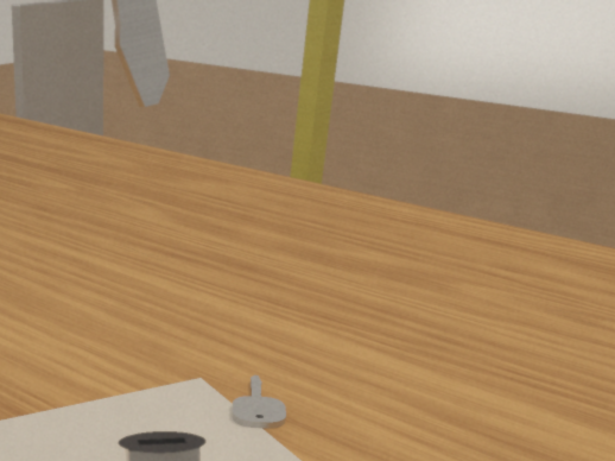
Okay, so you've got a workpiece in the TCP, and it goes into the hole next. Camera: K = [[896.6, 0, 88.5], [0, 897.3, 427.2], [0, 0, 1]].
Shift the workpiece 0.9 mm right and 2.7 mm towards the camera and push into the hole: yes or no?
No. Tilt the workpiece's back end 10° right and 9° away from the camera, pivoting on its tip. Turn it 10° clockwise, as seen from its back end. Then make that move, and guide it straight in.
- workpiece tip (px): [148, 105]
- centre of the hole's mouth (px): [161, 441]
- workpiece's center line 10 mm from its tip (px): [133, 22]
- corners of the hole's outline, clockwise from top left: [137, 440], [184, 438], [187, 443], [139, 445]
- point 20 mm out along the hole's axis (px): [159, 295]
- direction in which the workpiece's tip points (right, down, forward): [0.22, 0.91, 0.36]
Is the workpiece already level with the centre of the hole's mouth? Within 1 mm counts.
no
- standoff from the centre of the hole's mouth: 44.1 mm
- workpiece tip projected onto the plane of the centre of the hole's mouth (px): [155, 437]
